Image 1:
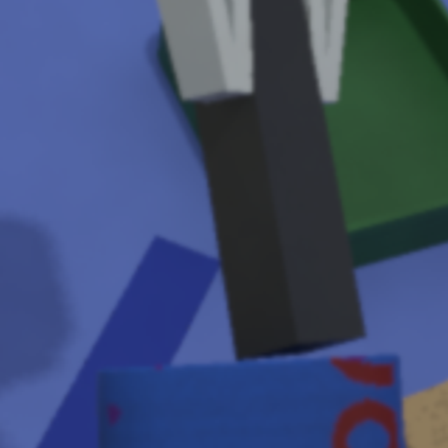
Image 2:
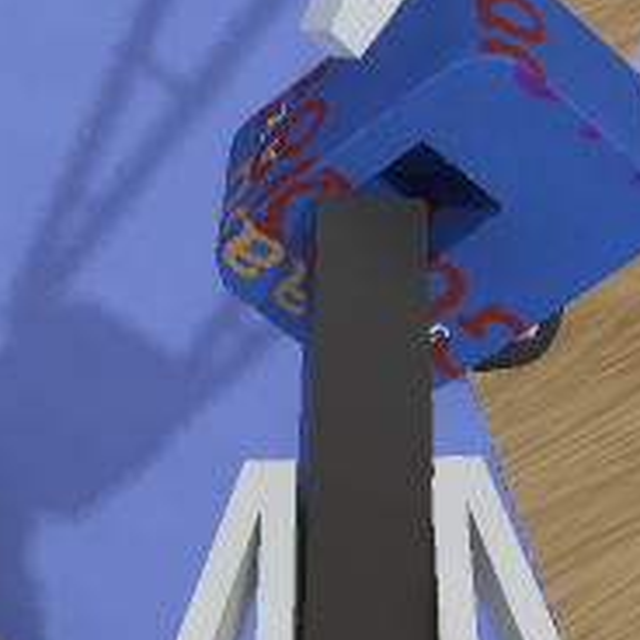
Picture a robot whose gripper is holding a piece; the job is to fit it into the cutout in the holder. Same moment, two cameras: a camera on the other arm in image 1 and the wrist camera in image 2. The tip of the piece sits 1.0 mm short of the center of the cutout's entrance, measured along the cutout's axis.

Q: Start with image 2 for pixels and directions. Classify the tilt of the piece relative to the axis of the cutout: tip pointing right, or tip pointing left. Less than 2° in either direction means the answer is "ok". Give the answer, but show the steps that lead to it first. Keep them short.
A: Tip at [365, 230]
30 mm back along its center line: [363, 519]
If it were straight, that would be at [356, 485]
The difference has a component of 6.8 px right
At about 12.52 px/mm, that's 6.8 / 12.52 = 0.5 mm
Its rear end leans asin(0.5 / 30) = 1° that way, so its tip points left
Answer: ok

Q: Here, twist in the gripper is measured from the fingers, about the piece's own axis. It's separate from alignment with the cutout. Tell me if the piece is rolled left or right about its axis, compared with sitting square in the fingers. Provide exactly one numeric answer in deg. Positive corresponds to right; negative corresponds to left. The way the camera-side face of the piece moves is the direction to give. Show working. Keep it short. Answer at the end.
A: Across its tip, its midline runs from [311, 225] to [418, 234]
Square in the fingers, that would run from [311, 230] to [419, 229]
So it's rolled about 8° right
Answer: 8

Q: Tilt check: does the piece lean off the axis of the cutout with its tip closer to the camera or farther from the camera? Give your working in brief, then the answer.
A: If it were straight, the piece would be seen about 42° from end-on
It's seen about 50° from end-on
Its rear end leans 50 - 42 = 8° farther from the camera, so its tip points closer to the camera
Answer: Closer

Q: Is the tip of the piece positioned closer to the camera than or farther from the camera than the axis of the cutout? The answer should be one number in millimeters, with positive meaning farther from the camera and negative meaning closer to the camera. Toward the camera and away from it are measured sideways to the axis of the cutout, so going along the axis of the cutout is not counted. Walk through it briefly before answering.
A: Image 2: tip at [365, 230], cutout at [420, 207]
Image 1: tip at [301, 349], cutout at [284, 360]
Let g be the gap along the axis, d the offset away from image 2's camera, and s the offset to the right in image 2
s ≈ -5.1 mm
In image 2 it looks 2.0 mm out along the axis: 0.65 g + 0.76 d + 0.02 s = 2.0
In image 1 it looks 1.0 mm out along the axis: 1.0 g = 1.0
Solving: g = 1.0 mm, d = 1.9 mm
Answer: 1.9
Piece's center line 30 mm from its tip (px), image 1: [254, 79]
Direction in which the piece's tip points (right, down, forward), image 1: [0.17, 0.94, -0.31]
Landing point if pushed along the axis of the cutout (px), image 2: [365, 222]
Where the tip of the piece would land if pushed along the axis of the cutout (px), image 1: [301, 359]

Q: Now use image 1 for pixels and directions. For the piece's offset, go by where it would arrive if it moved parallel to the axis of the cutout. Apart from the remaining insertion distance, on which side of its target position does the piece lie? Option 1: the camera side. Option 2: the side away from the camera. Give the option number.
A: 2

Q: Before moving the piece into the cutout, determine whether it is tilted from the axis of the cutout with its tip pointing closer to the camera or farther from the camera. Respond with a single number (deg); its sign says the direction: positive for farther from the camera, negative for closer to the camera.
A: -5

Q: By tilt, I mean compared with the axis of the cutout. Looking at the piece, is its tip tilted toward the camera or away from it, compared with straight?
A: toward
